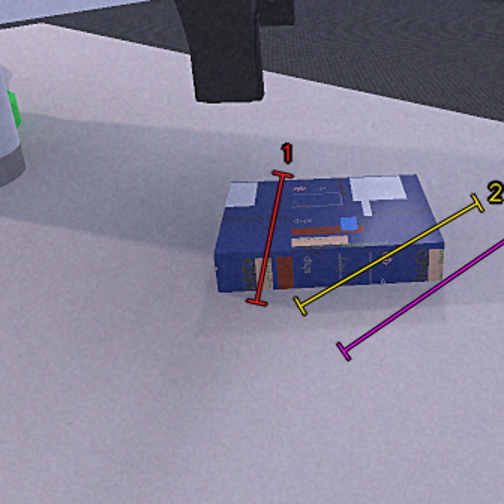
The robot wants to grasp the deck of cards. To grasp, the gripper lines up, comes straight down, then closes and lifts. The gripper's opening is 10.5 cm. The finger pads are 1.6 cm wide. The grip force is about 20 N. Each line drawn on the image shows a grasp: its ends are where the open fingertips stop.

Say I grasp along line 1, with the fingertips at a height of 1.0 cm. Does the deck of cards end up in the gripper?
Yes.
